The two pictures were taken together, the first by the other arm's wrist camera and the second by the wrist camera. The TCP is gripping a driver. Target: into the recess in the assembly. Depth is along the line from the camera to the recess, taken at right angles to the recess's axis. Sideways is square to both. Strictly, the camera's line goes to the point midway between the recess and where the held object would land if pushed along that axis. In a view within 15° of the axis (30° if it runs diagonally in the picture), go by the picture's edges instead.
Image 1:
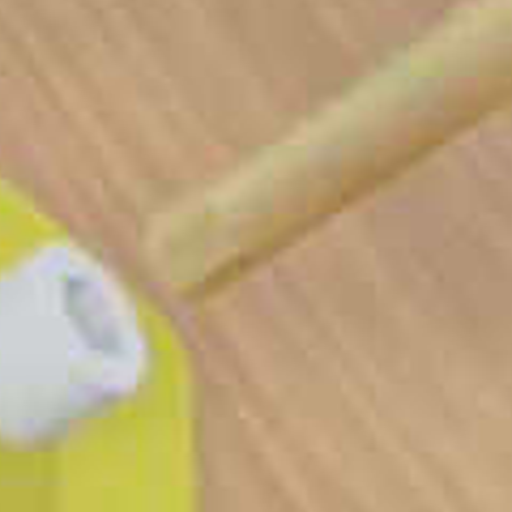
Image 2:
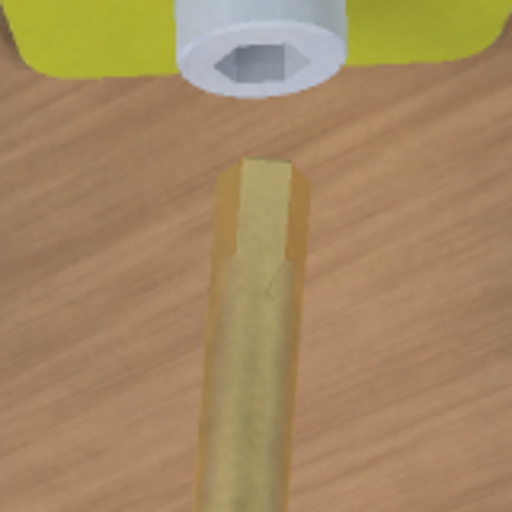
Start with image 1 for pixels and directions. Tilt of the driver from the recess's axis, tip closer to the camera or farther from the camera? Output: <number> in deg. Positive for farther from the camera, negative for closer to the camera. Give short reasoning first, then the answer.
Tip at (173, 263)
30 mm back along its center line: (406, 106)
If it were straight, that would be at (426, 101)
The difference has a component of 16.6 px closer to the camera
At about 3.68 px/mm, that's 16.6 / 3.68 = 4.5 mm
Its tail end leans asin(4.5 / 30) = 9° that way, so its tip points farther from the camera
Answer: 9
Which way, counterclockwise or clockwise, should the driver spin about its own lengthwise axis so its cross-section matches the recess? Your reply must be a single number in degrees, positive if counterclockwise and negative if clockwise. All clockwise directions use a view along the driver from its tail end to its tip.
2
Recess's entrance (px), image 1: (92, 316)
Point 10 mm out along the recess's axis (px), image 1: (169, 266)
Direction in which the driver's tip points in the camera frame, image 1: [-0.68, 0.34, 0.65]
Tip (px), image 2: (265, 174)
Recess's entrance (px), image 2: (262, 64)
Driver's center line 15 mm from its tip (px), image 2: (254, 322)
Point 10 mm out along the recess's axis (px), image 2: (265, 167)
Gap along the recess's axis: 10.7 mm
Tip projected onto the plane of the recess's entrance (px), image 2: (261, 63)
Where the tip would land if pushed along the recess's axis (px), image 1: (91, 316)
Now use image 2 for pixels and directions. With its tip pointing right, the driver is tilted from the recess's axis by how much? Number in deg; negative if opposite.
6
